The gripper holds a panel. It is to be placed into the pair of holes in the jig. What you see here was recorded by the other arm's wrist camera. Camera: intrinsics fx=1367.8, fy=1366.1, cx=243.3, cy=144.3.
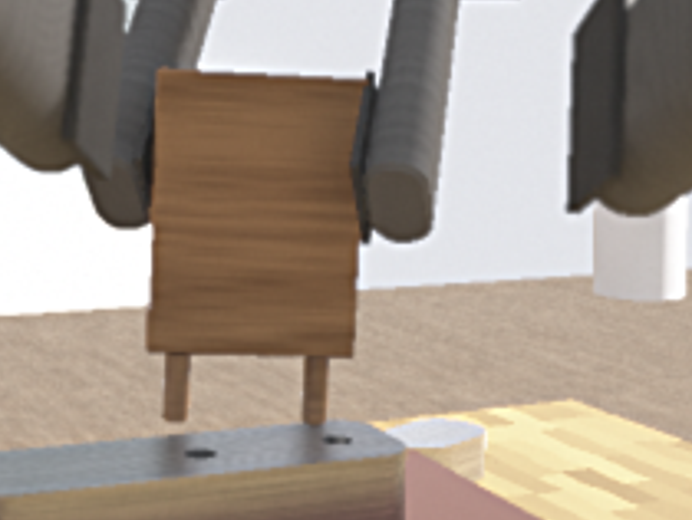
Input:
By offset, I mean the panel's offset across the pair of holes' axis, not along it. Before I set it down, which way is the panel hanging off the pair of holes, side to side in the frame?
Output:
Left
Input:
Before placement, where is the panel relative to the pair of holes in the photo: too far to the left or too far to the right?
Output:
It's too far to the left.
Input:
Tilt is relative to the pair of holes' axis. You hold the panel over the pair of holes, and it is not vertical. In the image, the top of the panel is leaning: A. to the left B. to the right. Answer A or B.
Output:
B
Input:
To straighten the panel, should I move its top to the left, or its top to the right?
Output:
Top to the left
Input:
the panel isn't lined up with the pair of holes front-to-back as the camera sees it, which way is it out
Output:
back, away from the camera
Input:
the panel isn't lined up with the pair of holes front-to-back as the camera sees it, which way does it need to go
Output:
forward, toward the camera
